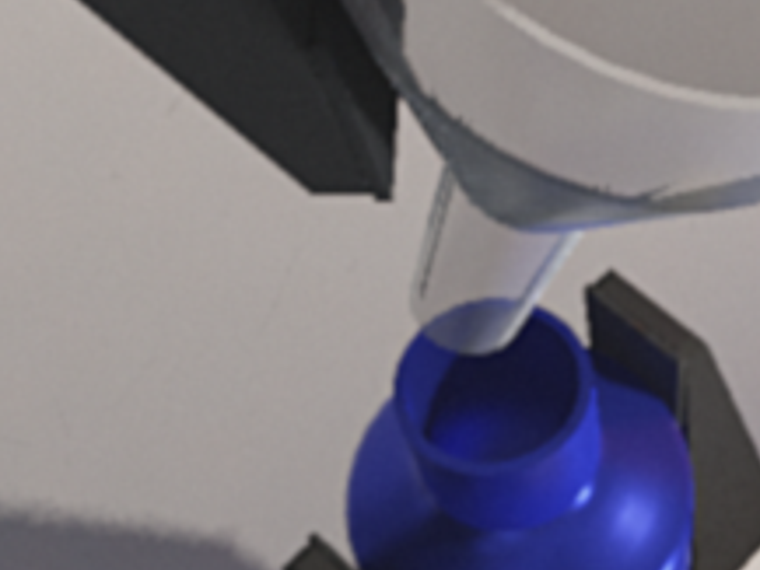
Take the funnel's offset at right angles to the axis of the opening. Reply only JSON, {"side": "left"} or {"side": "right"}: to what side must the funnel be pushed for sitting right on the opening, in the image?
{"side": "right"}
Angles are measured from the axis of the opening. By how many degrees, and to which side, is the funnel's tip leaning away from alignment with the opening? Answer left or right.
19 degrees, left
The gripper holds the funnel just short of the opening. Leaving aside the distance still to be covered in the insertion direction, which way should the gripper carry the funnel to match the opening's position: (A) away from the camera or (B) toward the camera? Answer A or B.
A
